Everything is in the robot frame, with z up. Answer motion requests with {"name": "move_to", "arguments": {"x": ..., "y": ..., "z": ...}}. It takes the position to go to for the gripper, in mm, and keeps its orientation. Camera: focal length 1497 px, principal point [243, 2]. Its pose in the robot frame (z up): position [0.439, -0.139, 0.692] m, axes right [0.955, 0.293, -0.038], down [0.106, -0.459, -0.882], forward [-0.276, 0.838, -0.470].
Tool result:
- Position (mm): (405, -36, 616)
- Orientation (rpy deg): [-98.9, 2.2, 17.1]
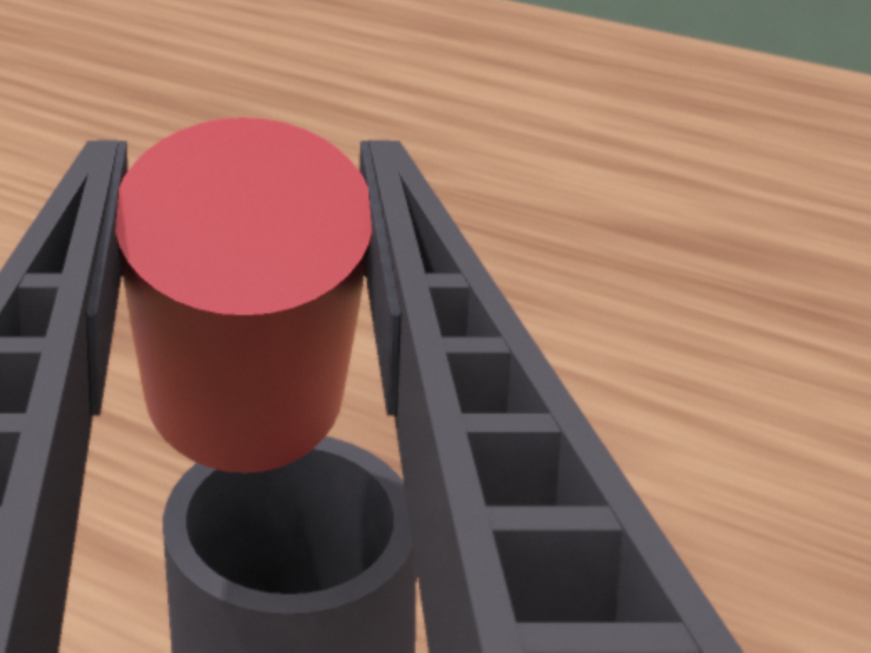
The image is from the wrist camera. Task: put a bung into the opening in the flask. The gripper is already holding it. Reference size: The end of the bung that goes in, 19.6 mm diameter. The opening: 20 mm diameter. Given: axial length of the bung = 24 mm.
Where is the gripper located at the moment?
(405, -36, 616)

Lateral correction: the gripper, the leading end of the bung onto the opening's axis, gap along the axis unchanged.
{"name": "move_to", "arguments": {"x": 408, "y": -33, "z": 616}}

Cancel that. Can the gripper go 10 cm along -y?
{"name": "move_to", "arguments": {"x": 405, "y": -136, "z": 616}}
